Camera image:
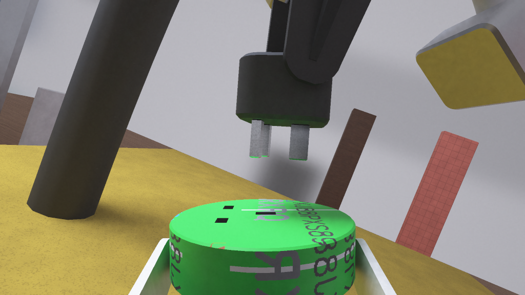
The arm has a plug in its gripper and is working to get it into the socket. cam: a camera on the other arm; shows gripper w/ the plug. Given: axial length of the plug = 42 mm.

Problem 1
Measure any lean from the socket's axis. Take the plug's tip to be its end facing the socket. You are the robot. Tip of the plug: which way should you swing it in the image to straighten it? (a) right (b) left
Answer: a
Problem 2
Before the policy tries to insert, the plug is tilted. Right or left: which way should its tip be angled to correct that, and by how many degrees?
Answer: Right, 4 degrees
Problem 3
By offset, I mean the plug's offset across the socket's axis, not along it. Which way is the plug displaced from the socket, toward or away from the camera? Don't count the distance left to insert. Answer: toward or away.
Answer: away
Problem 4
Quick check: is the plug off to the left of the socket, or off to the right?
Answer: It's off to the right.
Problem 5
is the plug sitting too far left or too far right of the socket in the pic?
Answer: too far right
